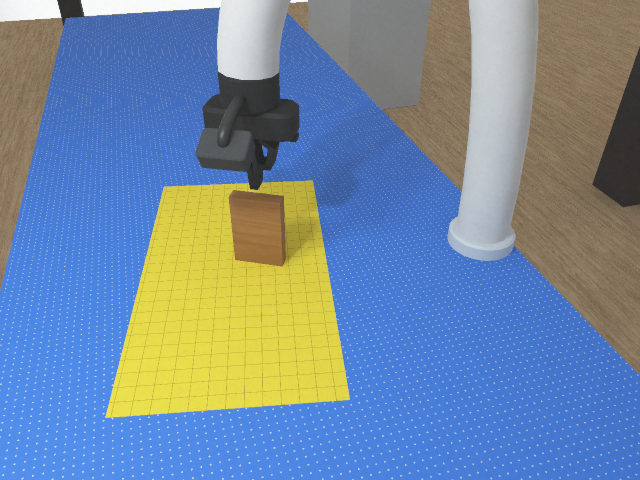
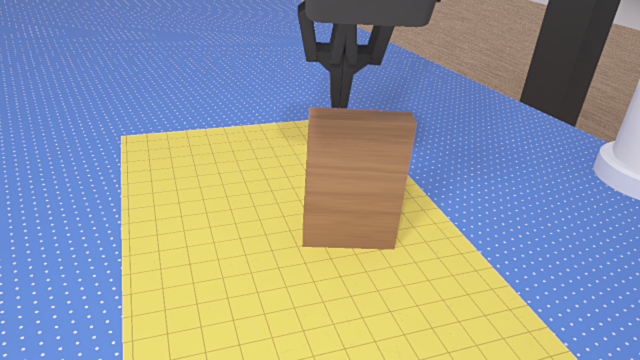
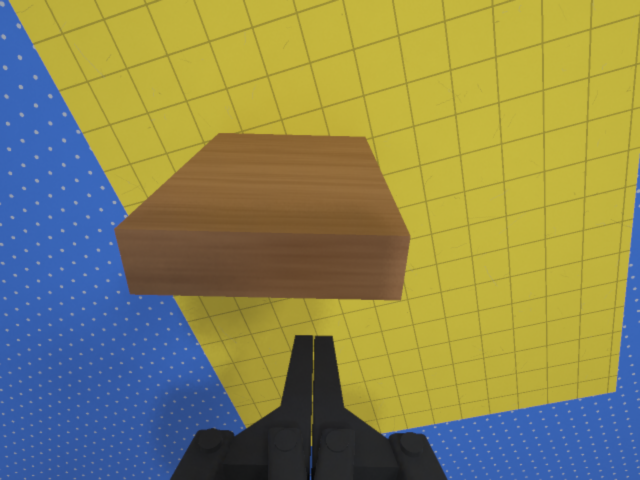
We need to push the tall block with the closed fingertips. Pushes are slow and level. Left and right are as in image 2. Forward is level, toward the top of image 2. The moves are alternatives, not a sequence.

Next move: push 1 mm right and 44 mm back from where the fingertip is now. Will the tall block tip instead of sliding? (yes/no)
yes

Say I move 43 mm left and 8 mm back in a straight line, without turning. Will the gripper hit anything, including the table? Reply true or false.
false

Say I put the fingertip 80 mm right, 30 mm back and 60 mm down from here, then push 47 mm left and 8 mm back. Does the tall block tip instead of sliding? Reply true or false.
false
